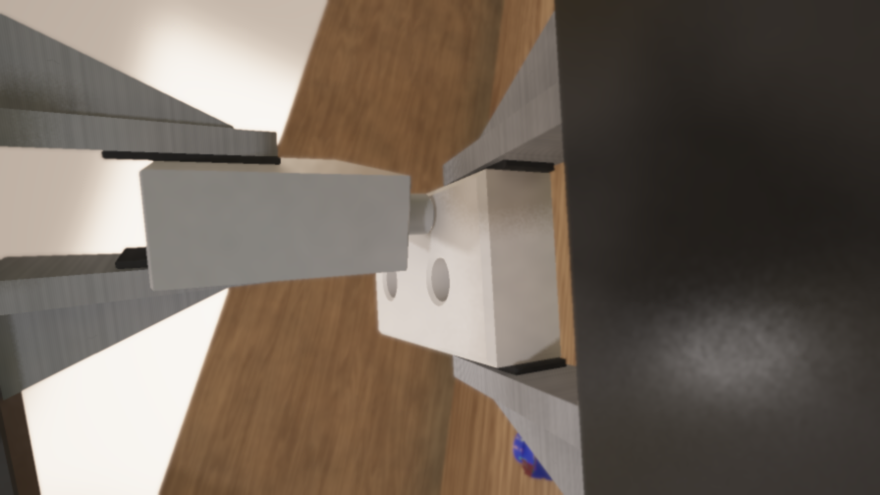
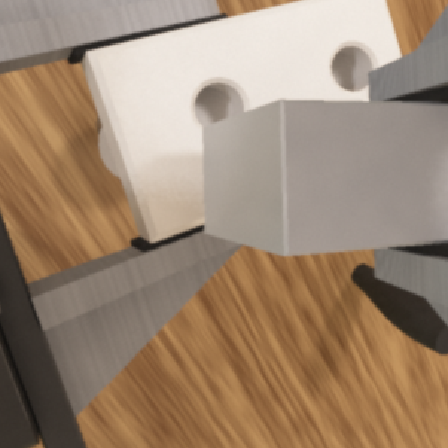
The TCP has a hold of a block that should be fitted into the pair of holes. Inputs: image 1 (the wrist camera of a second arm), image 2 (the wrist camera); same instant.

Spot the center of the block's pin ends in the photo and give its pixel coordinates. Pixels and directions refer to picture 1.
(400, 204)
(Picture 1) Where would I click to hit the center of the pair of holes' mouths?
(410, 280)
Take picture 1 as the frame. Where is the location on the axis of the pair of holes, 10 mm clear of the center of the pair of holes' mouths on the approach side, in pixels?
(371, 282)
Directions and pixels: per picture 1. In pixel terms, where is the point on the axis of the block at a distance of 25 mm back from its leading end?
(294, 205)
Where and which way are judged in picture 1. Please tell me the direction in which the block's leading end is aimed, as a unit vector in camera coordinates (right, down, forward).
[0.89, -0.06, 0.45]
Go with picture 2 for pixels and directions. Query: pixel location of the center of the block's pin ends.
(324, 176)
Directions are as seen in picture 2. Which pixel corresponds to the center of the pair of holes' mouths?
(290, 87)
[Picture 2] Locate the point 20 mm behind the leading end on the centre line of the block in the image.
(368, 174)
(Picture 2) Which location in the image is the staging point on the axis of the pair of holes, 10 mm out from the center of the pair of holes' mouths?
(309, 81)
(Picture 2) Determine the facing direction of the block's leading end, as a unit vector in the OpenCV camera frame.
[-0.43, 0.04, 0.90]
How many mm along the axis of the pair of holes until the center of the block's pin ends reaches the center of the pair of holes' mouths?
1.2 mm
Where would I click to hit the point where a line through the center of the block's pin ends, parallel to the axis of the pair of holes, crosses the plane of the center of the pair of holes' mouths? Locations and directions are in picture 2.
(322, 175)
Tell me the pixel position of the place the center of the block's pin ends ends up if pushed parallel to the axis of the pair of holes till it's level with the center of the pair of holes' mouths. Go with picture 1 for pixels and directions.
(405, 204)
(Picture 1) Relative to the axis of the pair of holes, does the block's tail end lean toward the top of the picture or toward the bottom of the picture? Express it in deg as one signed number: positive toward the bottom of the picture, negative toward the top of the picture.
1
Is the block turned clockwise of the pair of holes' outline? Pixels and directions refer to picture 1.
Yes.
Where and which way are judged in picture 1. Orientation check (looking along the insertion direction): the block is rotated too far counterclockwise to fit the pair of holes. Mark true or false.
False
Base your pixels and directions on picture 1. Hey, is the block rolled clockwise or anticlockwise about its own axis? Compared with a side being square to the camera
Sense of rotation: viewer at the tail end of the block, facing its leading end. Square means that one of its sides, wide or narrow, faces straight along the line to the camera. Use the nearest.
clockwise
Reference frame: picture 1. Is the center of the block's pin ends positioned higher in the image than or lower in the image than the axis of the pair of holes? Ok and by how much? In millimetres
18.4 mm higher
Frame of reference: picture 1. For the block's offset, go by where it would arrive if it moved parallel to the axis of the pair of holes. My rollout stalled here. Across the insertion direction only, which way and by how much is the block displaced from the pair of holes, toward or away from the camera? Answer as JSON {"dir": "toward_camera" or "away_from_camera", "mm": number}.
{"dir": "away_from_camera", "mm": 2.2}
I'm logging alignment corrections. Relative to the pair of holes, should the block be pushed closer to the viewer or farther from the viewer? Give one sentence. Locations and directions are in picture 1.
It should be pushed closer to the viewer.
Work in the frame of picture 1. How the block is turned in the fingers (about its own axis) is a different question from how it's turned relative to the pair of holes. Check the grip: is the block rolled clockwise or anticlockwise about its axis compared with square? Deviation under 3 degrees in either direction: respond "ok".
ok
